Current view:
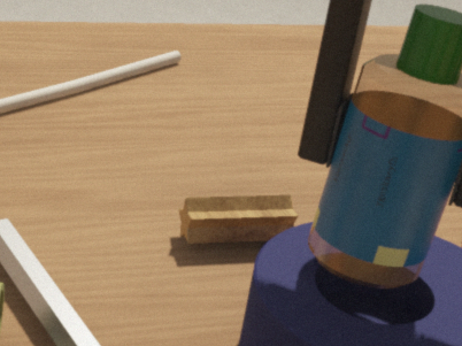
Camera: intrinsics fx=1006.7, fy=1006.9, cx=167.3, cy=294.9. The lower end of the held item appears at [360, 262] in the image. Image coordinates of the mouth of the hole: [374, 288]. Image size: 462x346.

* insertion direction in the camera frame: [-0.12, 0.82, 0.57]
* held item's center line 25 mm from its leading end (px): [396, 160]
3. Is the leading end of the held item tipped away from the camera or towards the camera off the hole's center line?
towards
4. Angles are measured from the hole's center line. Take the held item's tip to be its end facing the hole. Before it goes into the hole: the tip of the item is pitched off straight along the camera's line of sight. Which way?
Toward the lens
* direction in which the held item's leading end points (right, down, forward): [-0.20, 0.84, 0.50]
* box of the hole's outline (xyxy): [315, 255, 434, 324]
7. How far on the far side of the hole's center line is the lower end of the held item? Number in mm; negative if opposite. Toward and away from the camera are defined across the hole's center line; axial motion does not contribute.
+3.6
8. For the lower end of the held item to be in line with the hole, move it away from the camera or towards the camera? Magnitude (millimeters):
3.6 mm towards
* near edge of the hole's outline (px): [366, 320]
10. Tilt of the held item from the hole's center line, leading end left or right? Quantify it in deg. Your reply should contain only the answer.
4° left
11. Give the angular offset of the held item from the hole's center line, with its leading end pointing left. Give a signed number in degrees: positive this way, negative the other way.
+4
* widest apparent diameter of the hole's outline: 123 px
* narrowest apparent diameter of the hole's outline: 63 px
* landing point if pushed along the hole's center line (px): [357, 274]
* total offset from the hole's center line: 5.7 mm
